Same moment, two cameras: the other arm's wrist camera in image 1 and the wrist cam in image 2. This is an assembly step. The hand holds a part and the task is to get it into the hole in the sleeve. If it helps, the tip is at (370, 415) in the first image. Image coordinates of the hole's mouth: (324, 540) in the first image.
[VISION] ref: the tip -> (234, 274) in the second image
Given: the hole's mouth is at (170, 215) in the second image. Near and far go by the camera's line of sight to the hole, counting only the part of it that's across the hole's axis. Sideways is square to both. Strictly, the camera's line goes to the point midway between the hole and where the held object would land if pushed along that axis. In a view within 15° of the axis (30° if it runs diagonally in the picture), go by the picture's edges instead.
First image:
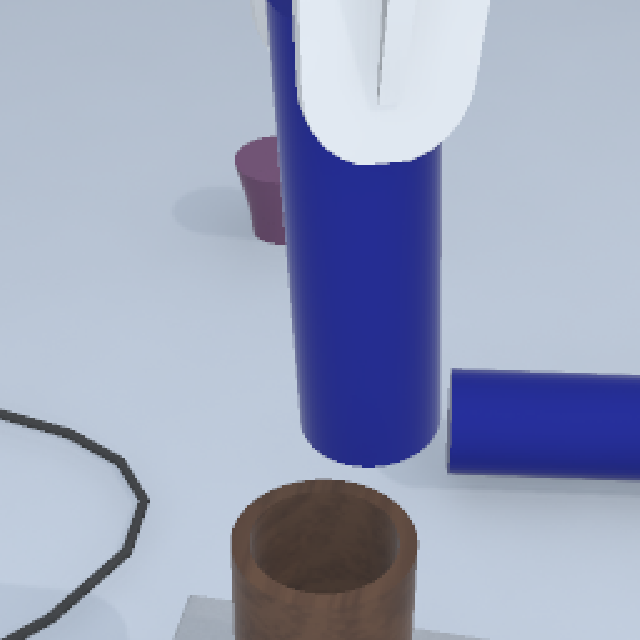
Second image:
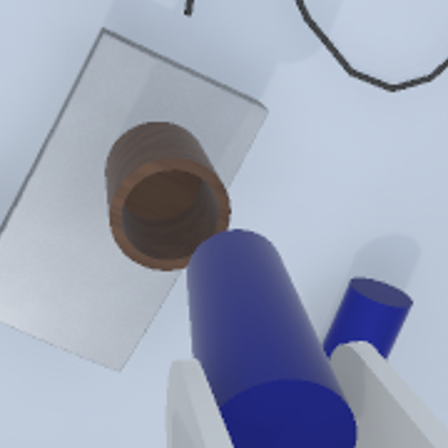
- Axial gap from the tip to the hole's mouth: 11.5 mm

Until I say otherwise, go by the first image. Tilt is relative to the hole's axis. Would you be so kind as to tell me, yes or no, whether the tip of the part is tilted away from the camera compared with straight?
Yes

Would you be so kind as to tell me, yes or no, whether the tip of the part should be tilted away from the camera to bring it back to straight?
No

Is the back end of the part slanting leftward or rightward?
It slants leftward.

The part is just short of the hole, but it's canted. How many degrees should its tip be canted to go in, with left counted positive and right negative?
+3.0°
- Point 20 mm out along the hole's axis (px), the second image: (180, 248)

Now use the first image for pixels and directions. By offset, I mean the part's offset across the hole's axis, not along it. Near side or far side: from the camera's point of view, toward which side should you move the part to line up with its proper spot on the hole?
Near side

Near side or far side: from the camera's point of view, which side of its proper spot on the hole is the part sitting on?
Far side
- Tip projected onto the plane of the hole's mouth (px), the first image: (368, 472)

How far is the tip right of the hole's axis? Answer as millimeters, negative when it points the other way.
6.5
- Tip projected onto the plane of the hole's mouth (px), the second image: (226, 255)
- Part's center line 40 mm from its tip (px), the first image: (362, 208)
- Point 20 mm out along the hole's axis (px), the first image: (325, 438)

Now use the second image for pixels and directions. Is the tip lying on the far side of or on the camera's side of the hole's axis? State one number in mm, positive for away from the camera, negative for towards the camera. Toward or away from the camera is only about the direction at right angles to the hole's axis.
14.9

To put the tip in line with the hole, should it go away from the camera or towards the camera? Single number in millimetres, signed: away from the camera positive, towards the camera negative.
-14.9

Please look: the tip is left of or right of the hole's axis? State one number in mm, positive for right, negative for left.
8.7

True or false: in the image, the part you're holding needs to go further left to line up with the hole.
True
